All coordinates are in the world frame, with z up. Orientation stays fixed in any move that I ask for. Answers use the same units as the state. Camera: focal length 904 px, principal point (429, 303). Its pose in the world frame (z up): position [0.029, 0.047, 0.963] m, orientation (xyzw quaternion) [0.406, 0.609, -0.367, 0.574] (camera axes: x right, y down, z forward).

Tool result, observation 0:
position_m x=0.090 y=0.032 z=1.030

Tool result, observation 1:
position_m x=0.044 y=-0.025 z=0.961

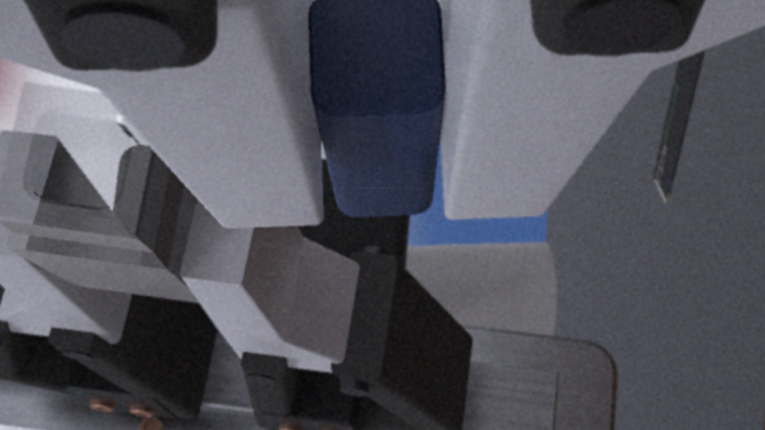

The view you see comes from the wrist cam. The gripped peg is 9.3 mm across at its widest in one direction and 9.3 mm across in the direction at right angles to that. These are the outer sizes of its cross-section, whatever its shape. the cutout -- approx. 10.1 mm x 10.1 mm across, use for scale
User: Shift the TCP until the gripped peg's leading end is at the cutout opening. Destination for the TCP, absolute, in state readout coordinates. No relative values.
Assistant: x=0.047 y=-0.040 z=0.994
